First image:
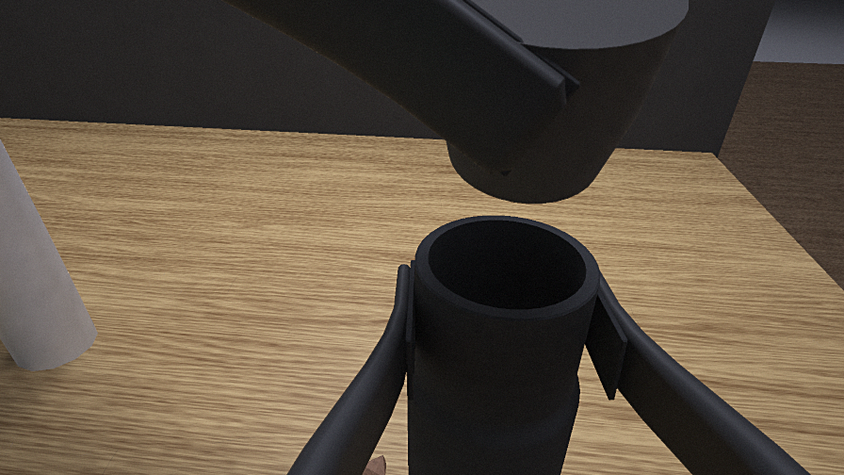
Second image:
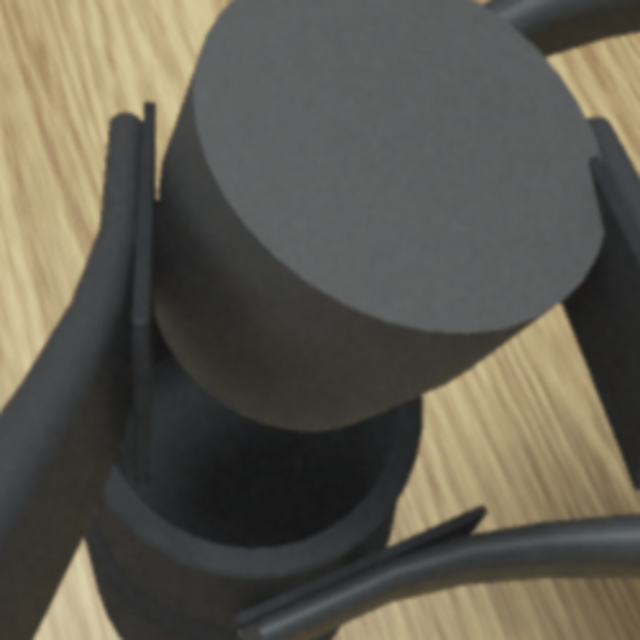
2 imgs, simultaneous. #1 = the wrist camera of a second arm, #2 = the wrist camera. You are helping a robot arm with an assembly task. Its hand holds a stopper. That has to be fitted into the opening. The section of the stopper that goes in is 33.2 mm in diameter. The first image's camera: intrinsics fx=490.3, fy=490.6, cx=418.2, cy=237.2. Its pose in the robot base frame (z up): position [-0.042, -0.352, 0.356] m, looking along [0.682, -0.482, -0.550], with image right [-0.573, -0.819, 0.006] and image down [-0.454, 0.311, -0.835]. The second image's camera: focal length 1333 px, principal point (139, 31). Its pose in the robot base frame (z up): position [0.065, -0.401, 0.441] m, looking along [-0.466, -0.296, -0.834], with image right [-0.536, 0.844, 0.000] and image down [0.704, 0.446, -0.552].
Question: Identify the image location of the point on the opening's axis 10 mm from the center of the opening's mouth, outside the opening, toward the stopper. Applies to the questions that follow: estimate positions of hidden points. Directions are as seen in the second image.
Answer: (251, 361)
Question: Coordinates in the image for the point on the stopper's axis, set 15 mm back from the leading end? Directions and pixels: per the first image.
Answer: (537, 77)
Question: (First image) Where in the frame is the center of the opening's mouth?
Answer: (505, 258)
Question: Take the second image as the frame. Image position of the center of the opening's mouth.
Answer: (247, 391)
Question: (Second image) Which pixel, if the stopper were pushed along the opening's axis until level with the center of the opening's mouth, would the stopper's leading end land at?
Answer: (269, 379)
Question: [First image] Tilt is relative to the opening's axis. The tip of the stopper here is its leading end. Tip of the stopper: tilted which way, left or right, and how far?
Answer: 2.9° to the left
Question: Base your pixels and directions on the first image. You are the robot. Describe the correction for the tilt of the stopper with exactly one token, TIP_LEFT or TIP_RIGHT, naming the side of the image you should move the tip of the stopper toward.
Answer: TIP_RIGHT
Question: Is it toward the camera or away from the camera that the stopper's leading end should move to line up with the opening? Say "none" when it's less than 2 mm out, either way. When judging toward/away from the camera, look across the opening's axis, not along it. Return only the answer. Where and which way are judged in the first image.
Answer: away
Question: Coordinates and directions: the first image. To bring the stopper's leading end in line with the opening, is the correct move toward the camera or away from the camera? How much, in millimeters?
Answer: 3 mm away
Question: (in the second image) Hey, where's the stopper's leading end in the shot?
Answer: (285, 294)
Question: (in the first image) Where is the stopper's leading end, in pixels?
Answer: (522, 151)
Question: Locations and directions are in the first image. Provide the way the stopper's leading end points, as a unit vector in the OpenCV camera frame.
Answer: [0.01, 0.66, 0.75]
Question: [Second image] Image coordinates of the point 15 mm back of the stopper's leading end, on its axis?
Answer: (341, 216)
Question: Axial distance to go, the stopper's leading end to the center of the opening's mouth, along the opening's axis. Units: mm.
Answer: 26 mm
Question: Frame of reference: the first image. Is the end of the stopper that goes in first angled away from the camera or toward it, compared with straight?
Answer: away
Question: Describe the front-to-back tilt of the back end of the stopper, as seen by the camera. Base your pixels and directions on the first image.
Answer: Leaning toward the camera
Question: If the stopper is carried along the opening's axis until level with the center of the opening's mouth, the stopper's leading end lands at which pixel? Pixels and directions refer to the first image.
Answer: (508, 266)
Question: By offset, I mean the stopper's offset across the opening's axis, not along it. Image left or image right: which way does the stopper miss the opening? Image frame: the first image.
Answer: Image right
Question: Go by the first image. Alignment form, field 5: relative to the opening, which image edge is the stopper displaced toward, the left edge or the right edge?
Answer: Right edge
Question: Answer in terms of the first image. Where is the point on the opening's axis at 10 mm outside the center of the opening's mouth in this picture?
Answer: (510, 218)
